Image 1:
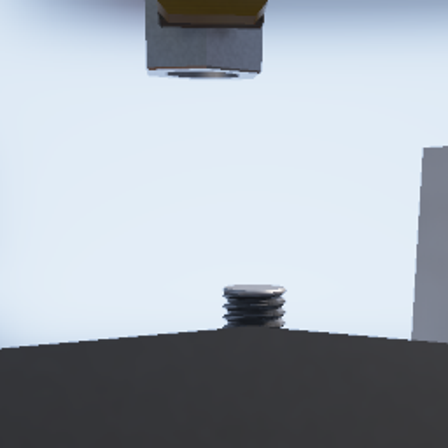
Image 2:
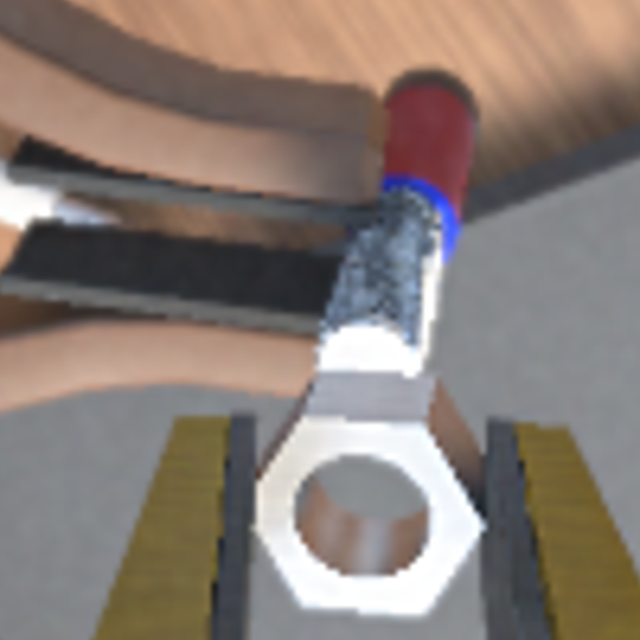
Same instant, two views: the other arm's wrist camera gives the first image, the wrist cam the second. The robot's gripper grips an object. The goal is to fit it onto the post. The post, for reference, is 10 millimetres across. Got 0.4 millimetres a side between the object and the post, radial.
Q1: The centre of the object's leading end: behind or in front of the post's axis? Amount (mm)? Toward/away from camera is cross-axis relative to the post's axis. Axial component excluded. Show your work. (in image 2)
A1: Image 2: leading end at (378, 460), post at (366, 369)
Image 1: leading end at (202, 74), post at (254, 287)
Let g be the gap along the axis, d the offset away from image 2's camera, and s the offset to the right in image 2
s ≈ 2.8 mm
In image 2 it looks 6.6 mm out along the axis: 0.46 g + 0.89 d - 0.01 s = 6.6
In image 1 it looks 29.7 mm out along the axis: 0.99 g - 0.01 d + 0.1 s = 29.7
Solving: g = 29.6 mm, d = -7.9 mm
Final answer: in front, 7.9 mm
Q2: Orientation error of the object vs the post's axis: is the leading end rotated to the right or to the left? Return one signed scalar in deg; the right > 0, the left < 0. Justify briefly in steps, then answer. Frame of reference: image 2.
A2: Leading end at (378, 460)
10 mm back along its center line: (359, 527)
If it were straight, that would be at (364, 527)
The difference has a component of 4.4 px to the left
At about 13.39 px/mm, that's 4.4 / 13.39 = 0.3 mm
Its back end leans asin(0.3 / 10) = 2° that way, so its leading end points to the right
Final answer: 2
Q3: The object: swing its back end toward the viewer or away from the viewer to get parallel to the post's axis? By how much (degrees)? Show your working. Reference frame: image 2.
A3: Leading end at (378, 460)
10 mm back along its center line: (359, 527)
If it were straight, that would be at (364, 527)
The difference has a component of 1.8 px away from the viewer
At about 11.77 px/mm, that's 1.8 / 11.77 = 0.2 mm
Its back end leans asin(0.2 / 10) = 1° that way, so its leading end points toward the viewer
Final answer: toward, 1°
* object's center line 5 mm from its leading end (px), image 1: (202, 35)
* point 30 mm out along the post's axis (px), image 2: (324, 541)
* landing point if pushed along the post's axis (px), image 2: (413, 300)
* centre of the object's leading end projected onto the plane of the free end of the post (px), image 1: (205, 284)
